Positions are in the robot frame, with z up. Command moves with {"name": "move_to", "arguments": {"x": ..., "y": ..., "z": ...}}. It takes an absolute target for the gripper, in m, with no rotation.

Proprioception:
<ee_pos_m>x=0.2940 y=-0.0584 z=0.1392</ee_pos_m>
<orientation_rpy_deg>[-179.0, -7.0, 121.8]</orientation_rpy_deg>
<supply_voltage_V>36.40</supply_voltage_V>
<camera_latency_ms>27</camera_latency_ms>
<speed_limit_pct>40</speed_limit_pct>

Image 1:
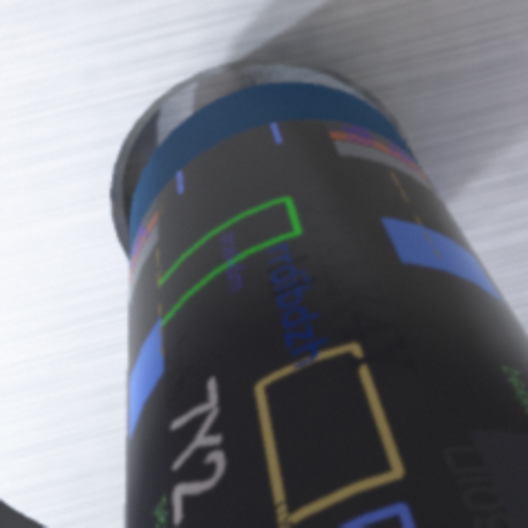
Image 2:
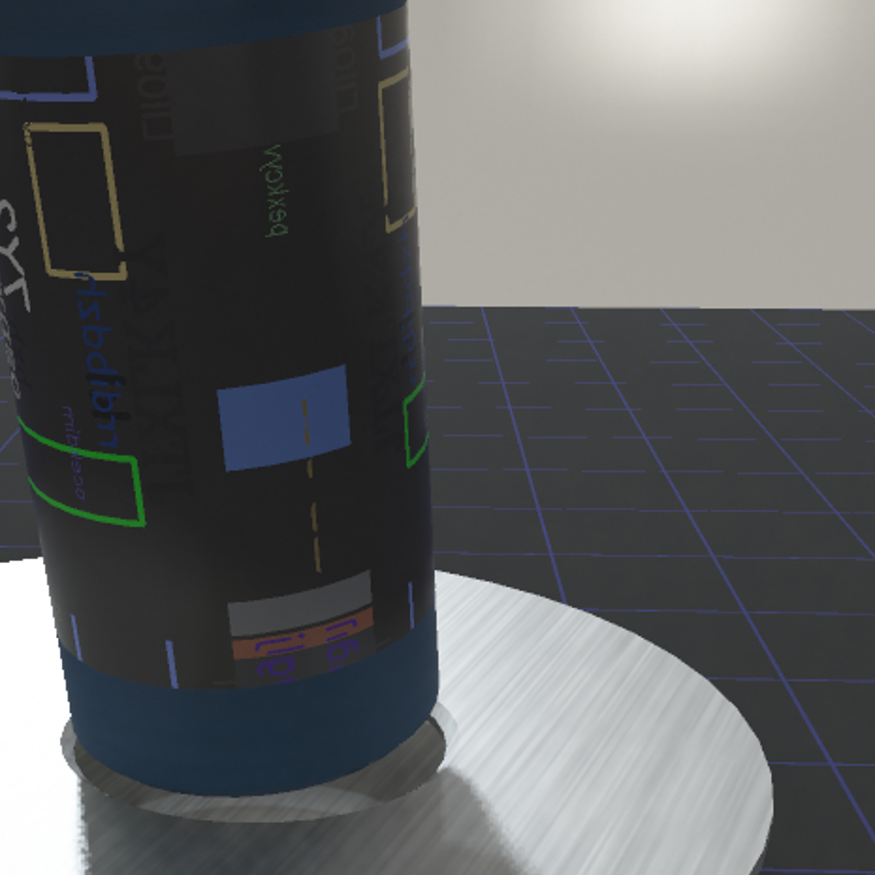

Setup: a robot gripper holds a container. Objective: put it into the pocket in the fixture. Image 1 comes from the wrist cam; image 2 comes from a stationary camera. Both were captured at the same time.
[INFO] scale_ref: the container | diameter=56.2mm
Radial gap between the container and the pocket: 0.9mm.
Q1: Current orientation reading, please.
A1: [-179.0, -7.0, 121.8]

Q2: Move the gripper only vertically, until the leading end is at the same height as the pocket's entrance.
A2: {"name": "move_to", "arguments": {"x": 0.2940, "y": -0.0584, "z": 0.1335}}

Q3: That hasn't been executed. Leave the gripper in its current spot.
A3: {"name": "move_to", "arguments": {"x": 0.2940, "y": -0.0584, "z": 0.1392}}
